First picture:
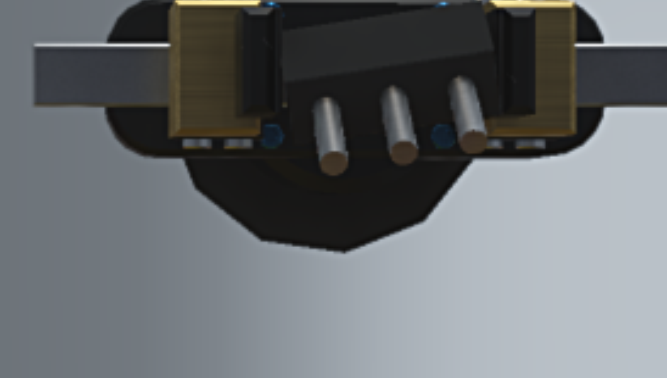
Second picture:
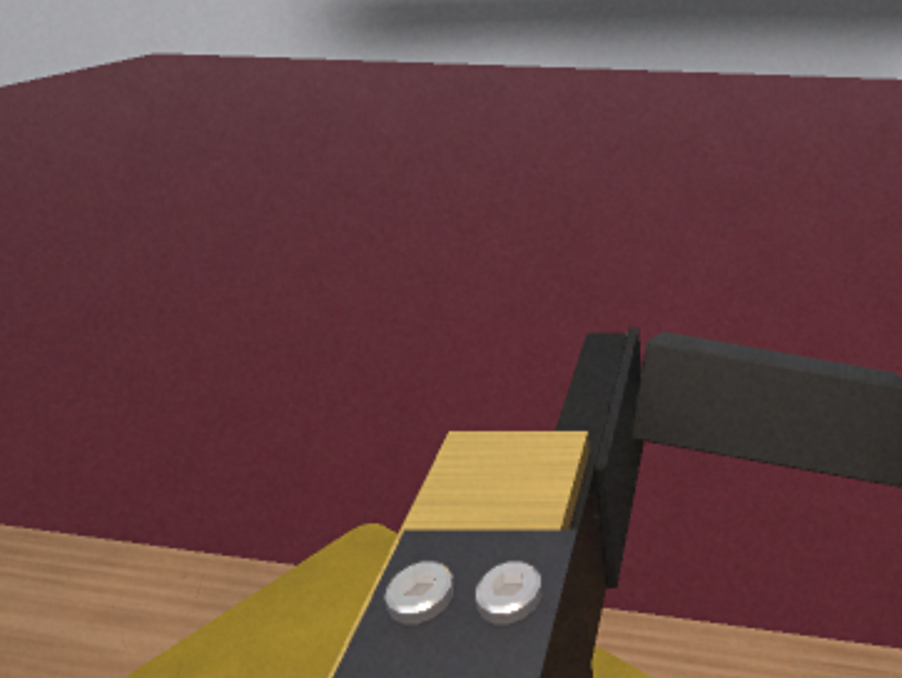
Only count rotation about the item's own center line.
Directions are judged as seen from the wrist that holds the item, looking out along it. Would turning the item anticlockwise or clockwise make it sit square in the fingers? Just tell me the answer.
anticlockwise
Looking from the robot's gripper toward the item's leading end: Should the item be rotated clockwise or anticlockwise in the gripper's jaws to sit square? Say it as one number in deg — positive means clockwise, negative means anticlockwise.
-10
